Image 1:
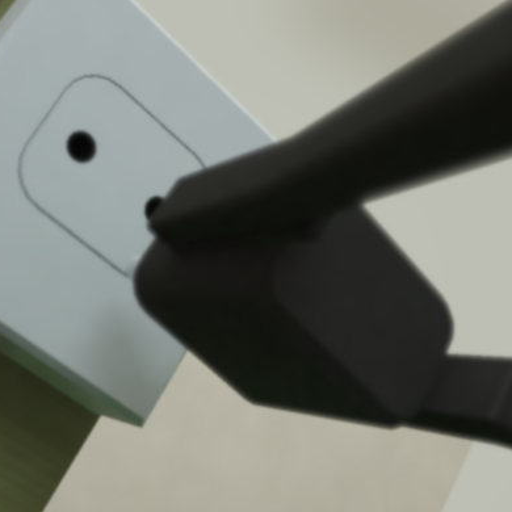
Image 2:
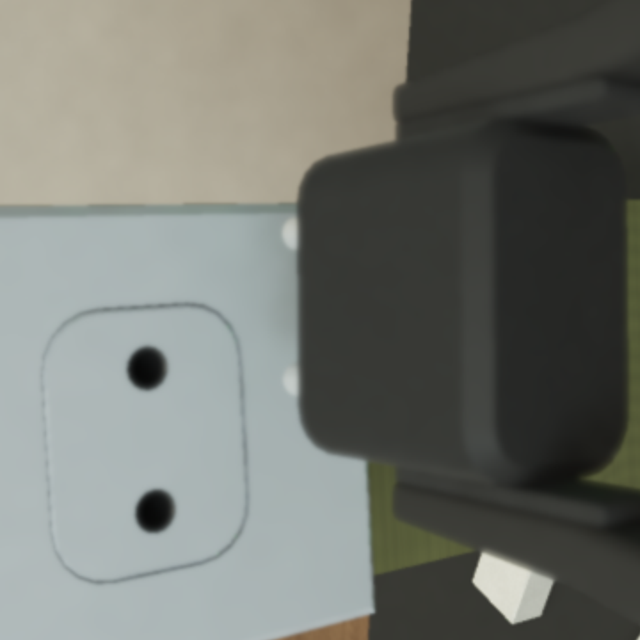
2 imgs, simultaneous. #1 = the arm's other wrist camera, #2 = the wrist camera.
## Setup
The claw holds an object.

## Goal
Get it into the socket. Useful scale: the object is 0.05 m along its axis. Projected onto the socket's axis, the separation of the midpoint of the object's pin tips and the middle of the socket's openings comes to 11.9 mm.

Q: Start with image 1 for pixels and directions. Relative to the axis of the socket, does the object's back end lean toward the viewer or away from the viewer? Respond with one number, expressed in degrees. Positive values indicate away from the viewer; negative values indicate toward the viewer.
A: +1.3
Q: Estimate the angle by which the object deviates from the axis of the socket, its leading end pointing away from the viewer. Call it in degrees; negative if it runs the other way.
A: -1.3
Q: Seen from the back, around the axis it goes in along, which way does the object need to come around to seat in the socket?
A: Counterclockwise
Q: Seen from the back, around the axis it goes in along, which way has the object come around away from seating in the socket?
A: Clockwise
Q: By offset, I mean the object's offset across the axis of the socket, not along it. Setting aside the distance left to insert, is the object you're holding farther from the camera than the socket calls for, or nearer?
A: Farther
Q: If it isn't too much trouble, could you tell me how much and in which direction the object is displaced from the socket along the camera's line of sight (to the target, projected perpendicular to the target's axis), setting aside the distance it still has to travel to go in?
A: 2 mm away from the camera
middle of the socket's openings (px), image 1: [120, 180]
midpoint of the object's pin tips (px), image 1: [173, 303]
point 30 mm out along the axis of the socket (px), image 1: [204, 160]
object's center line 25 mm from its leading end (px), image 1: [256, 304]
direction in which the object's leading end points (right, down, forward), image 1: [-0.56, -0.01, 0.83]
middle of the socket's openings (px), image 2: [151, 439]
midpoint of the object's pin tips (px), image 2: [295, 306]
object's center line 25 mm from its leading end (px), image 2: [407, 304]
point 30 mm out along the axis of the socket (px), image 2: [266, 465]
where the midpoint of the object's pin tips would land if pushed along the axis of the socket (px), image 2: [250, 306]
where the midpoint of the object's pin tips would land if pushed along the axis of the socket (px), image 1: [142, 301]
